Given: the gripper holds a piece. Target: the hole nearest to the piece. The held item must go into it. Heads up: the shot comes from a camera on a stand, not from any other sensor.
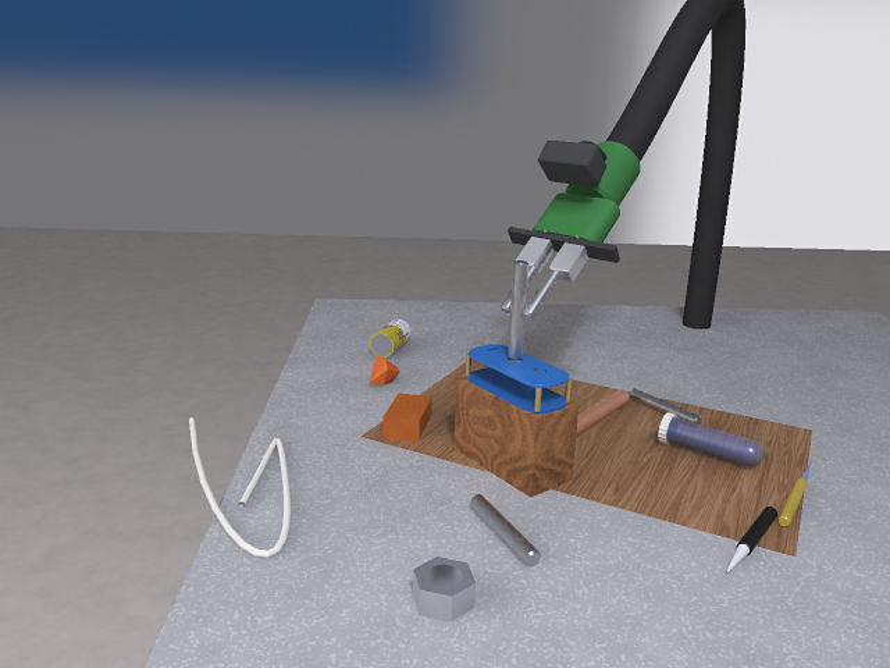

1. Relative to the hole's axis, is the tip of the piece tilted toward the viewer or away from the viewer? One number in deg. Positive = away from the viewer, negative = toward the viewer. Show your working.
If it were straight, the piece would be seen about 69° from end-on
It's seen about 69° from end-on
Its rear end leans 69 - 69 = 0°
Answer: 0
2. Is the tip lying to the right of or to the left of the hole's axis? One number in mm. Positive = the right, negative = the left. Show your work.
Tip at (514, 357), hole at (515, 359)
Gap along the axis ≈ 2.1 mm
Pushed straight in, it lands at (514, 360)
Its miss has a component of 0.7 px to the left
Scale that way ≈ 1.11 px/mm
Offset = 0.7 / 1.11 = 0.6 mm
Answer: -0.6
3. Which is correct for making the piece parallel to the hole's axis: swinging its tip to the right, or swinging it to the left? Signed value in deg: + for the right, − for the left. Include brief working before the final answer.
Tip at (514, 357)
50 mm back along its center line: (518, 304)
If it were straight, that would be at (518, 304)
The difference has a component of 0.0 px to the right
At about 1.14 px/mm, that's 0.0 / 1.14 = 0.0 mm
Its rear end leans asin(0.0 / 50) = 0° that way
Answer: 0
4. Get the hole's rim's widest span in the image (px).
15
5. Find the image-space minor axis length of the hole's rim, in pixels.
5
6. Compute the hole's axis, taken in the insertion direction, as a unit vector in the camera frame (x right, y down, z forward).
[-0.03, 0.95, 0.32]
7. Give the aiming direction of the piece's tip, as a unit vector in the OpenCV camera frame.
[-0.03, 0.95, 0.32]
